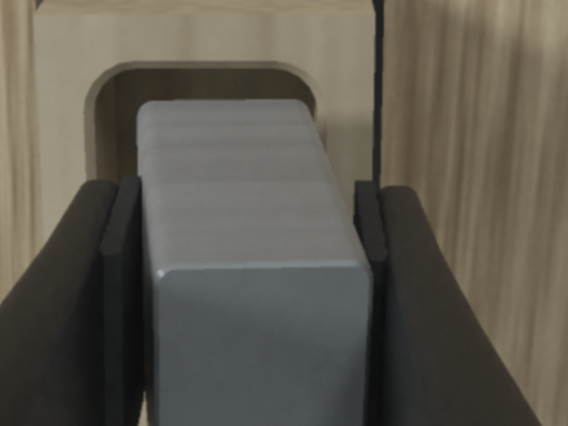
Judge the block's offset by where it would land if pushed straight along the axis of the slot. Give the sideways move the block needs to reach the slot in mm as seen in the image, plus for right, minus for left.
-1.3 mm
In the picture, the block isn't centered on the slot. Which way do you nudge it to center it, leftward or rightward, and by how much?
Leftward, 1.3 mm
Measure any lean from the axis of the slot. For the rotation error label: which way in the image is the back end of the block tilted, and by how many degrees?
Right, 7°
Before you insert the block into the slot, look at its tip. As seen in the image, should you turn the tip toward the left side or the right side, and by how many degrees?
The right side, 7 degrees
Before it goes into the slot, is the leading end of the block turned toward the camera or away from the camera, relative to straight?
toward
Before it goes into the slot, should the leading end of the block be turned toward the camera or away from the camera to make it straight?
away
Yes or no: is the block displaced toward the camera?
Yes
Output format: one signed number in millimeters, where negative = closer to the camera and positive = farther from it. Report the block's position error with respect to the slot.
-1.0
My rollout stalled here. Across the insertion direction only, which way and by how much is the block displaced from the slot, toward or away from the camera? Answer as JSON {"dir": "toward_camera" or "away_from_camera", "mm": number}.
{"dir": "toward_camera", "mm": 1.0}
